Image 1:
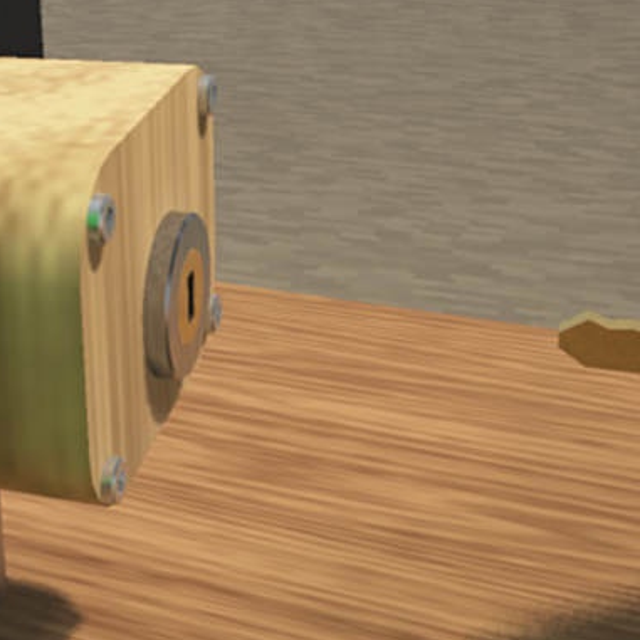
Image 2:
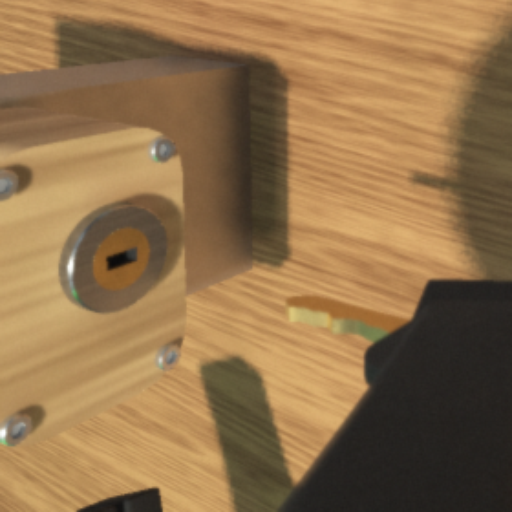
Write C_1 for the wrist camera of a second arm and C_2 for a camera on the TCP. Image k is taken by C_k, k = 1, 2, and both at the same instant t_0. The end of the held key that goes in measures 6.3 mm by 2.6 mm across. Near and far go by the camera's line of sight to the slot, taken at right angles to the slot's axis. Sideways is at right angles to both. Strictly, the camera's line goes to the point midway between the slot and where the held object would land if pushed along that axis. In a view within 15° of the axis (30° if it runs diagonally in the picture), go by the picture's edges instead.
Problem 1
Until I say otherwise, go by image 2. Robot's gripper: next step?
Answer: It's lined up and straight, so guide it straight in.
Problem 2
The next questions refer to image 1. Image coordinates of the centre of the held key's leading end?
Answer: [558, 334]
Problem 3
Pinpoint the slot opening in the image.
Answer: [190, 296]
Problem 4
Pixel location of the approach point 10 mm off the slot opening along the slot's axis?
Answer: [269, 304]
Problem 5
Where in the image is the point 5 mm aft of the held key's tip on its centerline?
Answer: [606, 339]
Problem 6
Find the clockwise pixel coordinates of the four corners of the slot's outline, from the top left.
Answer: [193, 268], [194, 315], [188, 325], [187, 277]
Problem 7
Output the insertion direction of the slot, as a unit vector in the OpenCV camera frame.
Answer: [-0.92, -0.06, 0.39]
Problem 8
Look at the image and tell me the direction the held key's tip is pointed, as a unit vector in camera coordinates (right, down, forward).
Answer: [-0.92, -0.07, 0.39]
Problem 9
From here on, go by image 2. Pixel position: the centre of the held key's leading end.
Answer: [289, 304]
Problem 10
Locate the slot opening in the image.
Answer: [122, 258]
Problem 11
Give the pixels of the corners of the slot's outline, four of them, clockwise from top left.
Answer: [106, 256], [136, 246], [137, 260], [106, 271]
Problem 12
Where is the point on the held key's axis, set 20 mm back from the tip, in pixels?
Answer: [380, 329]
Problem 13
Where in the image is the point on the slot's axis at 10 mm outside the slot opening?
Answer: [157, 268]
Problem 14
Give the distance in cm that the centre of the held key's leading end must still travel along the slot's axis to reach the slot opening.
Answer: 4.3 cm
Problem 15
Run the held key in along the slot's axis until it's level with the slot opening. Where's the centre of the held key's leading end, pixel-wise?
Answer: [121, 259]
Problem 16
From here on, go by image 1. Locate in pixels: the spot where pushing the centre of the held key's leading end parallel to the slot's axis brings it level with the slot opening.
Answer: [190, 296]
